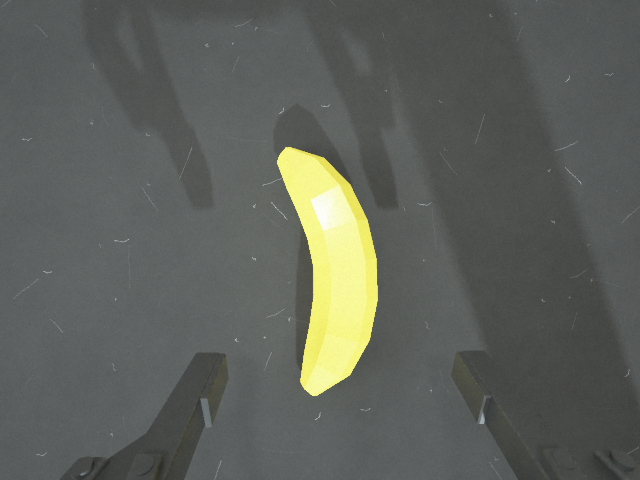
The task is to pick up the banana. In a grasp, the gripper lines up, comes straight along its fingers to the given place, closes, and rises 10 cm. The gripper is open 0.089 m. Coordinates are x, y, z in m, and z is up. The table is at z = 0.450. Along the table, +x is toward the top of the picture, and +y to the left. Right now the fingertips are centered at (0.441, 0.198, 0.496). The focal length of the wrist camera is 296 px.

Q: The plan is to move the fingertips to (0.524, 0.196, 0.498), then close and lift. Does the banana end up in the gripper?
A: No

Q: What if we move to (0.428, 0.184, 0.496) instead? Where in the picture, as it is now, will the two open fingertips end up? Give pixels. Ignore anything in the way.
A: (262, 399) and (488, 397)

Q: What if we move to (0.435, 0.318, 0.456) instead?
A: (15, 352) and (188, 350)

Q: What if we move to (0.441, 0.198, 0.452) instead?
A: (251, 338) and (415, 336)

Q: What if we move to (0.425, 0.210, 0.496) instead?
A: (193, 408) and (422, 405)

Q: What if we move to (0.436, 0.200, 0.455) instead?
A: (246, 347) and (414, 346)

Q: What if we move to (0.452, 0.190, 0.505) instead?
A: (242, 341) and (484, 339)
